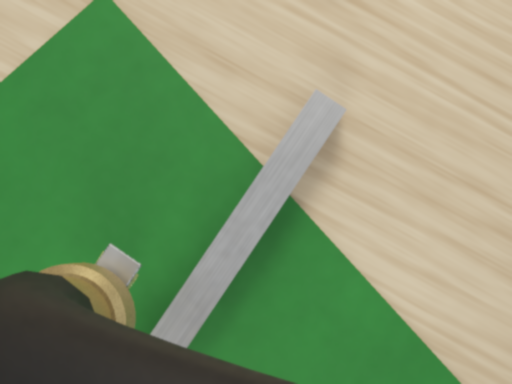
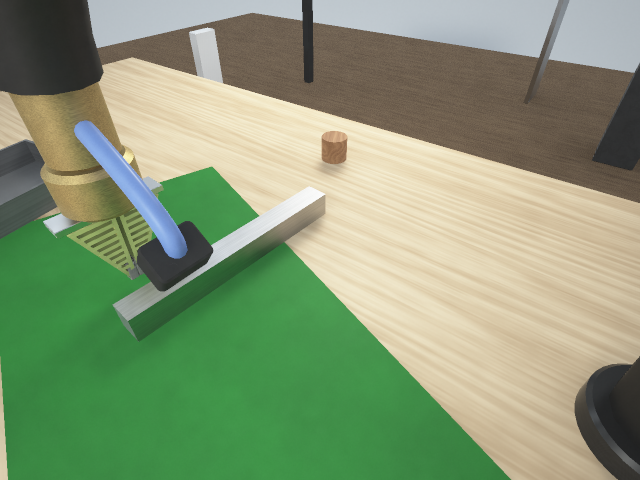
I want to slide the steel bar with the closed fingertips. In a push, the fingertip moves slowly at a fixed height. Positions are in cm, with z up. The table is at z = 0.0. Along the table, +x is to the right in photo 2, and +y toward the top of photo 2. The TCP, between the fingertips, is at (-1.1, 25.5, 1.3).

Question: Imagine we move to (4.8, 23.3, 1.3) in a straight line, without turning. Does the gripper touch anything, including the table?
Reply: Yes.
